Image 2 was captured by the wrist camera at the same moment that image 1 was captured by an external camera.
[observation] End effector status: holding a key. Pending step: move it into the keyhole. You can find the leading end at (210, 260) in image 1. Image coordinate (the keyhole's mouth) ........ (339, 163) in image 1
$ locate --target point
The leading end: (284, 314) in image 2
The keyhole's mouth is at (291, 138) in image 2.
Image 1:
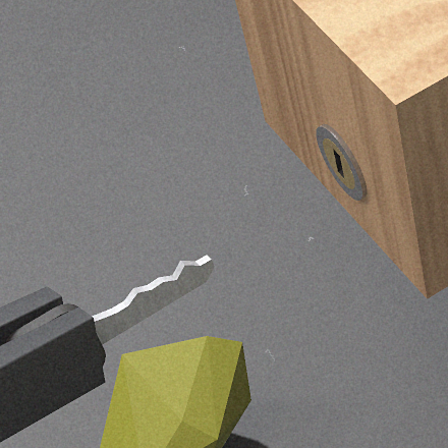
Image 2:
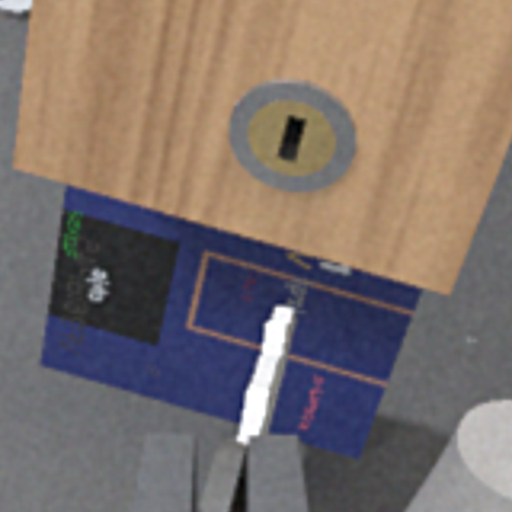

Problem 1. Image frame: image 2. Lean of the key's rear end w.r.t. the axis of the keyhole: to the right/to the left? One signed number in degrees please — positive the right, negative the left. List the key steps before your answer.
Leading end at (284, 314)
30 mm back along its center line: (240, 475)
If it were straight, that would be at (238, 472)
The difference has a component of 3.3 px to the right
At about 8.26 px/mm, that's 3.3 / 8.26 = 0.4 mm
Its rear end leans asin(0.4 / 30) = 1° that way, so its leading end points to the left
Final answer: 1

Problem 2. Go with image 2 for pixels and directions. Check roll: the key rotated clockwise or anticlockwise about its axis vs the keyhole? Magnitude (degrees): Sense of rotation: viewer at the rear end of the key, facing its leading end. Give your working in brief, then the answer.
Across its leading end, its midline runs from (276, 313) to (292, 315)
Matched to the keyhole, that would run from (276, 311) to (292, 316)
So it's rolled about 12° anticlockwise
Final answer: anticlockwise, 12 degrees

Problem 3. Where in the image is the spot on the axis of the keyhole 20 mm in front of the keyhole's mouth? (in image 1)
(267, 204)

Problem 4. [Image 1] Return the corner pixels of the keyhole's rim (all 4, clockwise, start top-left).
(333, 148), (340, 155), (344, 179), (338, 171)

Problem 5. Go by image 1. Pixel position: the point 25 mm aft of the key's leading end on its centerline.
(115, 317)

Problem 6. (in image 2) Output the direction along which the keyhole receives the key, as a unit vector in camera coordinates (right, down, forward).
[0.21, -0.69, 0.70]

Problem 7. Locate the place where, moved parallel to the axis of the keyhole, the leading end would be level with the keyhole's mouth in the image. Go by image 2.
(332, 148)

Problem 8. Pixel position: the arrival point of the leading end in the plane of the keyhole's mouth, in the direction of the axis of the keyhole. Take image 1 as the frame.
(353, 178)

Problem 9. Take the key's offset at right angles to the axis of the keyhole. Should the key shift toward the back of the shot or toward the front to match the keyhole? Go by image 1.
Toward the back

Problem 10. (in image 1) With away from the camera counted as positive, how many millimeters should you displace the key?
4.4 mm
